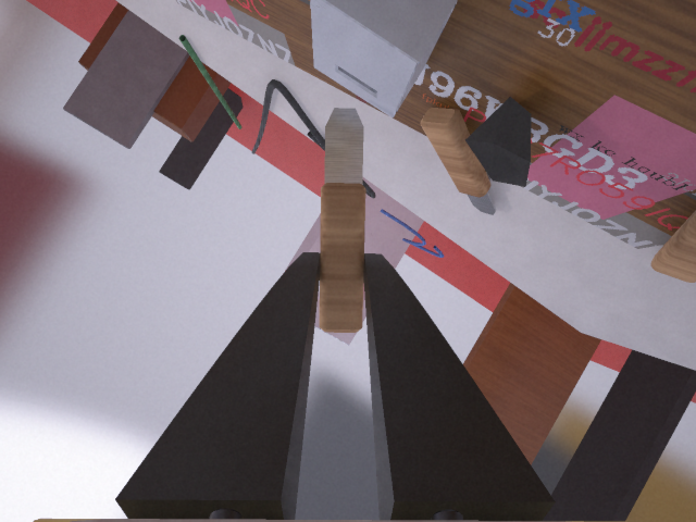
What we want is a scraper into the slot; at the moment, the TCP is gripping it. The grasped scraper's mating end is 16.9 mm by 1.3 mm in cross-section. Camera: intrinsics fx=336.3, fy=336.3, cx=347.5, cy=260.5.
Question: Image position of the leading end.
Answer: [344, 108]
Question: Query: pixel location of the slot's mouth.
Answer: [356, 81]
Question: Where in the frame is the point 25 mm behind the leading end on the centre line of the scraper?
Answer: [343, 166]
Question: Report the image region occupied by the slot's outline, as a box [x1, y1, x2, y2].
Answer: [336, 66, 376, 96]
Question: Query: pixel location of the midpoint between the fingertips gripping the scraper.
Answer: [342, 260]
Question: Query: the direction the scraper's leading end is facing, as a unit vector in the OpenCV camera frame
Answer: [0.02, -1.00, -0.09]
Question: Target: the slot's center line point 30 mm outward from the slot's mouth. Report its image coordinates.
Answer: [318, 142]
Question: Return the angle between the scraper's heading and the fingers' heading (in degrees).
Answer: 64
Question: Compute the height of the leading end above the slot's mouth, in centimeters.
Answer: 0.8
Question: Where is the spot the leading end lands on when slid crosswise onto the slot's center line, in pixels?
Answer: [346, 97]
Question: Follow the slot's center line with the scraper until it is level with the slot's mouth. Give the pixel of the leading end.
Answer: [354, 93]
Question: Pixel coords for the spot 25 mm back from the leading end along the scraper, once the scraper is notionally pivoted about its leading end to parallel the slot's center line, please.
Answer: [314, 156]
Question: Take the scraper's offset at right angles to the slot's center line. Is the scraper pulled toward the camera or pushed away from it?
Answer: pushed
